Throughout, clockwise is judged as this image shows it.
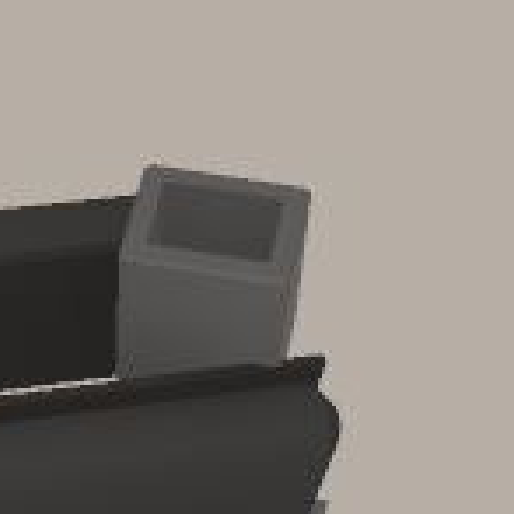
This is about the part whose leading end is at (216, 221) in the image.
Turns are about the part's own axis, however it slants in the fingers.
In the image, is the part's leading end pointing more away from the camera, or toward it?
toward
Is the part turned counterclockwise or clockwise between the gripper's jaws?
clockwise
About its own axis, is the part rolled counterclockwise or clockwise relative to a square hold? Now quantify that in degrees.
clockwise, 29 degrees
